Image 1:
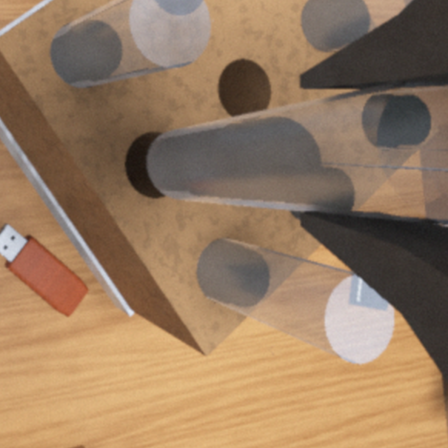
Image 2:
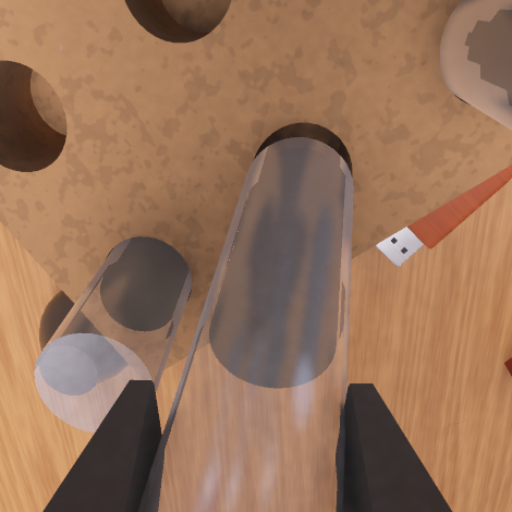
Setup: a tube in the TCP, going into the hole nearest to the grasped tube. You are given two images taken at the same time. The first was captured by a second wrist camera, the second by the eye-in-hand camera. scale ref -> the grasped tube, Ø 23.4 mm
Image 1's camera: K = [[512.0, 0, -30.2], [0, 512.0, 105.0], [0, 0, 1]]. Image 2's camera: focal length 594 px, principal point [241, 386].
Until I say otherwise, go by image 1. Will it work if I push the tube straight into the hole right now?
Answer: No. Tilt the tube's tail end 4° toward the bottom of the picture and 11° away from the viewer, pivoting on its tip. Move the tube 0.8 mm toward the bottom of the picture and 0.6 mm toward the viewer. Then guide it straight in.
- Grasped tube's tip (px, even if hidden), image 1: [180, 164]
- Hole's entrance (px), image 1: [155, 164]
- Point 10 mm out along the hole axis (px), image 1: [172, 166]
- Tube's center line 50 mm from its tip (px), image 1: [274, 158]
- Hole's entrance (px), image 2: [301, 177]
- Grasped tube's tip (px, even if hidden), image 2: [298, 189]
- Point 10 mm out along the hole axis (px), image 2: [301, 188]
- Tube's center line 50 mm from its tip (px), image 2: [273, 334]
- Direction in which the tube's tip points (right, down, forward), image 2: [0.15, -0.69, 0.71]
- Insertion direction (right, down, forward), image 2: [0.07, -0.55, 0.83]
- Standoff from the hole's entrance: 13.4 mm
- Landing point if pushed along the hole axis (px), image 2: [298, 174]
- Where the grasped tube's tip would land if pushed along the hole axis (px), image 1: [156, 162]
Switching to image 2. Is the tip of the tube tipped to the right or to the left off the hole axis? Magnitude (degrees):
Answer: Right, 5°
